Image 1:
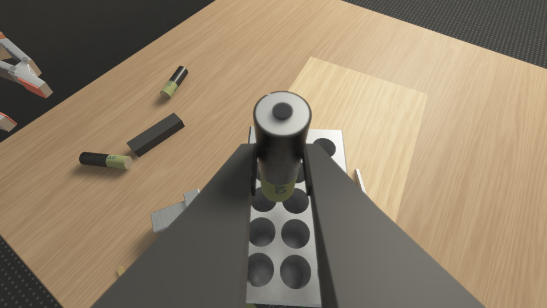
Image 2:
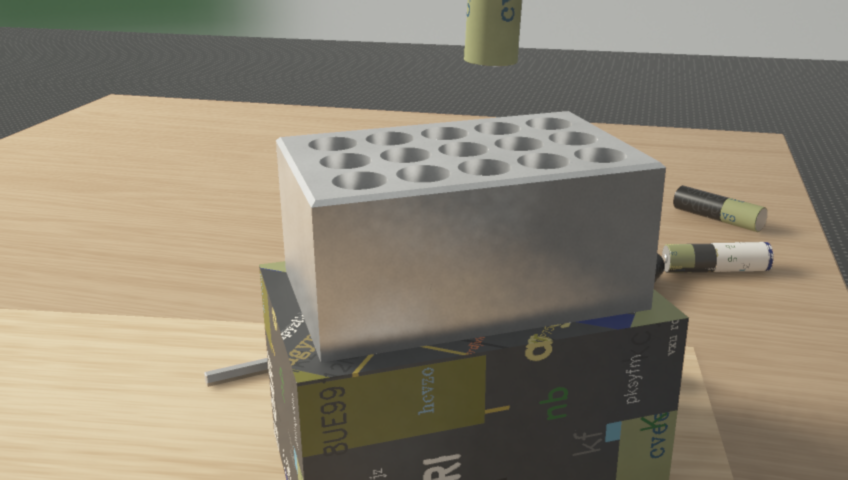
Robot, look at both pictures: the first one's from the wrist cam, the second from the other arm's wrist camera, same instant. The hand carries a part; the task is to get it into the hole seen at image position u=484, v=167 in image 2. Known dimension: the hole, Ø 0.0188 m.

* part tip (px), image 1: (277, 186)
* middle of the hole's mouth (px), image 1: (263, 198)
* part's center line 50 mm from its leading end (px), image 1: (280, 138)
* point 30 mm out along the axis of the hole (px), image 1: (262, 180)
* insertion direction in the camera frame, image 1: [0.00, 0.50, 0.87]
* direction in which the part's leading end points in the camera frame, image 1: [0.00, 0.45, 0.89]
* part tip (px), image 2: (490, 61)
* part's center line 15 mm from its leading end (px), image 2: (493, 16)
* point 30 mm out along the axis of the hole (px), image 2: (486, 81)
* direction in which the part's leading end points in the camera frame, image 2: [-0.04, 0.93, 0.38]
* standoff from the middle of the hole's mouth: 34.5 mm
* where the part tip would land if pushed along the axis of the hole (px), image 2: (488, 158)
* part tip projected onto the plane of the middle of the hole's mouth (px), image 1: (276, 206)

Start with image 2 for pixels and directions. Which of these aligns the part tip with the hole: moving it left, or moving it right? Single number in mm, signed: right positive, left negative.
-1.4

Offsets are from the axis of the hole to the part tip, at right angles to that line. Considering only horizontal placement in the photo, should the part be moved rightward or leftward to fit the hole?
It should be moved leftward.

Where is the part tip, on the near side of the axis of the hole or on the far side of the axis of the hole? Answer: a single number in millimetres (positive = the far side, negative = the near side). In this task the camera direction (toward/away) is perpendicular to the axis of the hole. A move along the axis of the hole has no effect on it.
10.3

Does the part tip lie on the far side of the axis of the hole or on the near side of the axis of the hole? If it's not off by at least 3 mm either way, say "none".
far side

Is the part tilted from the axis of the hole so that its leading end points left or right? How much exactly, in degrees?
left, 3°
